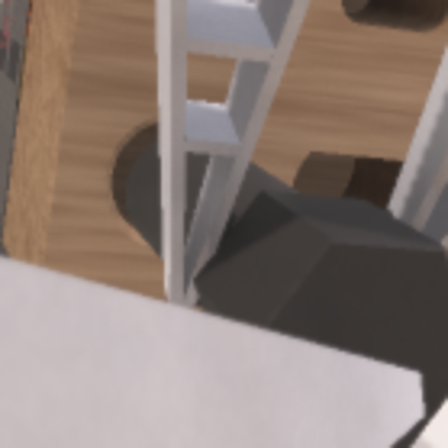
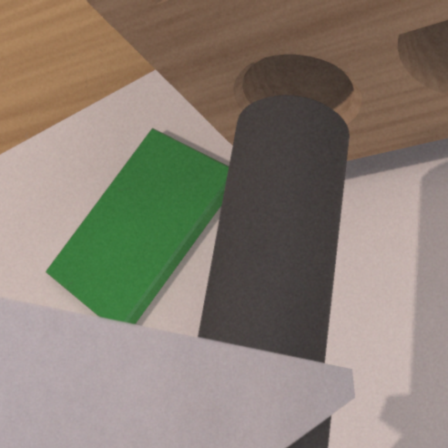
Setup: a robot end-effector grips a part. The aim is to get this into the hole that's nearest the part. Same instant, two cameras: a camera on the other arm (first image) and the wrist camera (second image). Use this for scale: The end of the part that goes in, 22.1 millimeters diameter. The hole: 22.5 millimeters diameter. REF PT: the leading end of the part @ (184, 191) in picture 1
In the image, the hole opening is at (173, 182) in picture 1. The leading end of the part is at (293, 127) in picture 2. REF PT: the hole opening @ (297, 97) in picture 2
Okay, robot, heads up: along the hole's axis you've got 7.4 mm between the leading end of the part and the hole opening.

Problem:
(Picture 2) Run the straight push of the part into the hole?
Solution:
Yes. It's lined up and straight, so slide it straight in.
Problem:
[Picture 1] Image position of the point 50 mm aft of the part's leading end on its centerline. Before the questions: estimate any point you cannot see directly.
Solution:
(276, 269)
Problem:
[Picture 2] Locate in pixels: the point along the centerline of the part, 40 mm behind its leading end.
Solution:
(266, 313)
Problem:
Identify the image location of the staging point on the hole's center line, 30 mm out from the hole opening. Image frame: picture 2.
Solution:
(279, 227)
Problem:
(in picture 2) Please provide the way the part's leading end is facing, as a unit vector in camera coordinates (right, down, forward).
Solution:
[0.13, -0.87, 0.47]
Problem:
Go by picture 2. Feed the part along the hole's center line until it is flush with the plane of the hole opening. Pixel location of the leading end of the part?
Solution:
(297, 97)
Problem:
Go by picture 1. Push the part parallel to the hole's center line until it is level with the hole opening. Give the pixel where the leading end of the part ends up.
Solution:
(173, 182)
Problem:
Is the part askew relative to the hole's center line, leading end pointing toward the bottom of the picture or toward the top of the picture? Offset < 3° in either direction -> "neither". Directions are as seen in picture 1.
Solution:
neither
